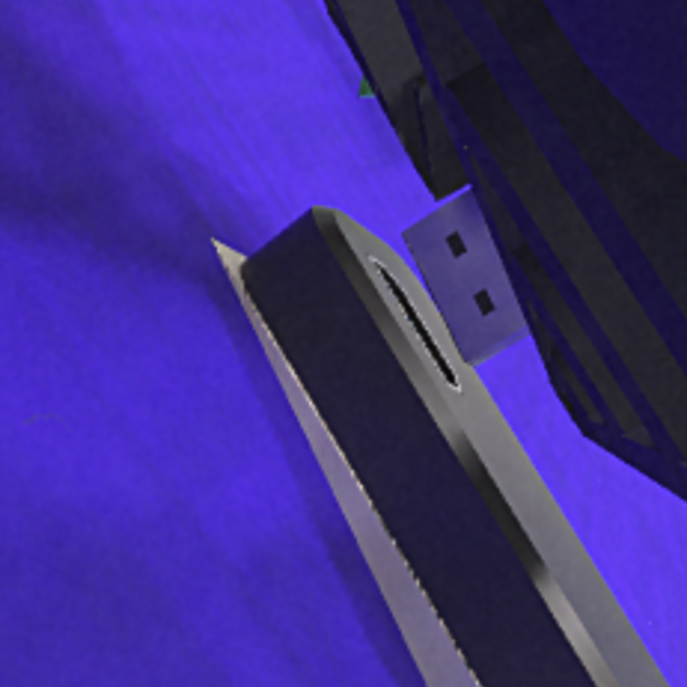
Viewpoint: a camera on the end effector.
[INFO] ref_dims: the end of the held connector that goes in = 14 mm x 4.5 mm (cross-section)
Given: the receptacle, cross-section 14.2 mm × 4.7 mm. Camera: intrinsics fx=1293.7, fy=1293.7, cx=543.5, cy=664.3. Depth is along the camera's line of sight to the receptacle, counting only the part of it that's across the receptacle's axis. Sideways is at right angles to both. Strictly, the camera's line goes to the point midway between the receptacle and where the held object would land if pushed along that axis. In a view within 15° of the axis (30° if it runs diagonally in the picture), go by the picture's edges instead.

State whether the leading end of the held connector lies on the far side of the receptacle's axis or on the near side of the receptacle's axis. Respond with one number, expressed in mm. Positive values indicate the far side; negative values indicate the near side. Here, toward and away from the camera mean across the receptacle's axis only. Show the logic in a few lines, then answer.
Tip at (440, 303), receptacle at (418, 326)
Gap along the axis ≈ 2.9 mm
Pushed straight in, it lands at (416, 321)
Its miss has a component of 1.0 px to the far side
Scale that way ≈ 1.93 px/mm
Offset = 1.0 / 1.93 = 0.5 mm
So: 0.5

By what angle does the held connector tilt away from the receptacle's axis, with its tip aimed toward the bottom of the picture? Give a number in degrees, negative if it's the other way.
-5

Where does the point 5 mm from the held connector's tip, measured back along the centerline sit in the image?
(484, 276)

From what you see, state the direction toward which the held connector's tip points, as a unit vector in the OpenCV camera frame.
[-0.86, 0.44, 0.26]

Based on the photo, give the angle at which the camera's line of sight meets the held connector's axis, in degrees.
79

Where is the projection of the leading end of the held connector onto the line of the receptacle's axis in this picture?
(442, 308)

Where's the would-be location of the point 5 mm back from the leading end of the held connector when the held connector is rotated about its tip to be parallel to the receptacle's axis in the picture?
(482, 271)

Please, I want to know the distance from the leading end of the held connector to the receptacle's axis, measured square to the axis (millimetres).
0.7
